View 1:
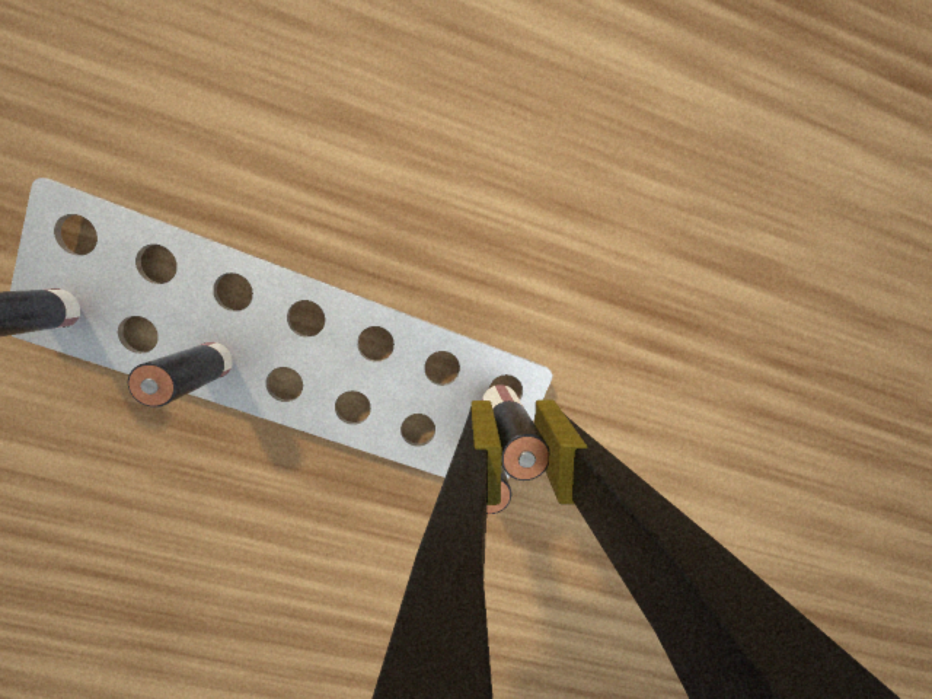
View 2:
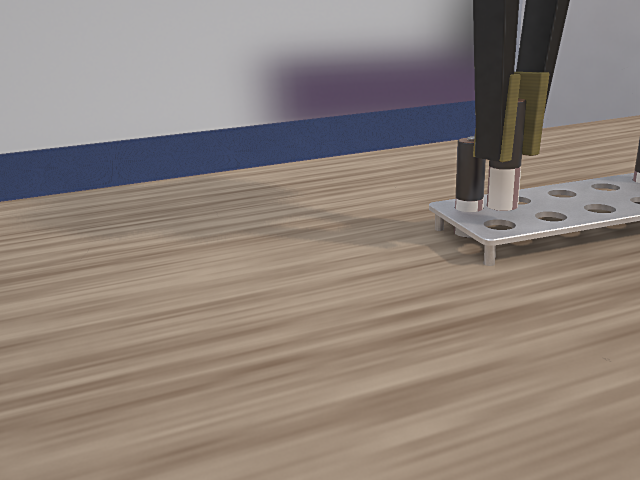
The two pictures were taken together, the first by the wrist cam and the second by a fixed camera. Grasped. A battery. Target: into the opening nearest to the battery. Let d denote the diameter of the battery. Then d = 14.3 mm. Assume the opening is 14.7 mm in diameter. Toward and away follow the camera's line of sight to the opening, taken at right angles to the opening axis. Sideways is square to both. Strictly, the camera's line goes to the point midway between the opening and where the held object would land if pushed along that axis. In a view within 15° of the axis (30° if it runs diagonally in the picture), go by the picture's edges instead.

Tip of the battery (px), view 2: (502, 206)
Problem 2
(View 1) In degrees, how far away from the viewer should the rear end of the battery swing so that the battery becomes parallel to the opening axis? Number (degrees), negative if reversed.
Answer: 0
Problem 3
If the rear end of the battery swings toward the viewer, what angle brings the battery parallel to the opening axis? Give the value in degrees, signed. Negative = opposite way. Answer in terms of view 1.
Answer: 0
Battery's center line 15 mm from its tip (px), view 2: (504, 176)
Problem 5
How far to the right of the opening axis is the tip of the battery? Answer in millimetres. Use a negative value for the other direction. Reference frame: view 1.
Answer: -4.2
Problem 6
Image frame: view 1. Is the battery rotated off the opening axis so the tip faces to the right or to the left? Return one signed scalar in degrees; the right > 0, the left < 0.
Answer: 0
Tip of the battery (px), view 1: (499, 401)
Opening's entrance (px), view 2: (499, 224)
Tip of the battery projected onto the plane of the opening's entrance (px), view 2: (501, 221)
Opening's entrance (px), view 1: (505, 391)
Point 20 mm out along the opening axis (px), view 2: (502, 184)
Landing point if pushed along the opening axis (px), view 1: (496, 396)
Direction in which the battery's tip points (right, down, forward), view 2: [0.06, 0.93, 0.37]
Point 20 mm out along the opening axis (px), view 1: (514, 407)
